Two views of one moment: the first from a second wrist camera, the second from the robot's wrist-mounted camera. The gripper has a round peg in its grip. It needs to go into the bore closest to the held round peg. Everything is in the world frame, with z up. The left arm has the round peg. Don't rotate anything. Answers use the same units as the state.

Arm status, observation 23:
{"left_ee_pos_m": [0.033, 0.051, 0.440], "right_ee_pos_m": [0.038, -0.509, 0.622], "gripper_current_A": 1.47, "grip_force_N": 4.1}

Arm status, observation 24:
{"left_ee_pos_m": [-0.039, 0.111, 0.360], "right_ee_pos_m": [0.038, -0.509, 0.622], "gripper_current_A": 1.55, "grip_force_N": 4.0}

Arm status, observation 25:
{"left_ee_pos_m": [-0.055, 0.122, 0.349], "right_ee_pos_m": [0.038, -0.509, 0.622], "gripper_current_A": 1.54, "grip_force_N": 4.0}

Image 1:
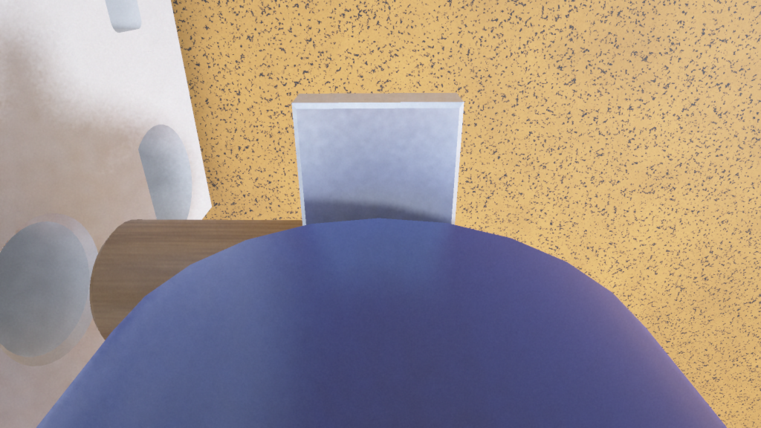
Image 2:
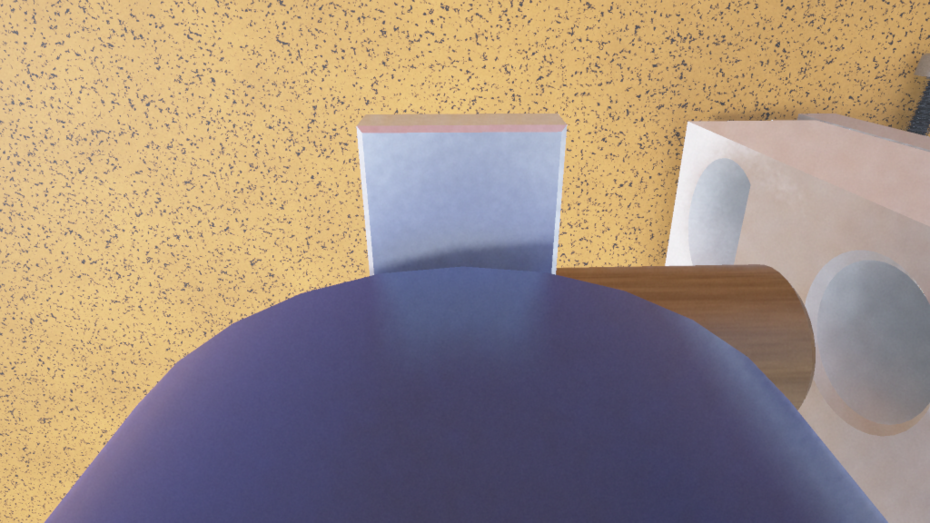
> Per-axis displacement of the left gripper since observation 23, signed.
[-0.088, 0.071, -0.091]
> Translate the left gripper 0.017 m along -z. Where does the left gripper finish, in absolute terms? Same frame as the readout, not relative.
[-0.055, 0.122, 0.332]
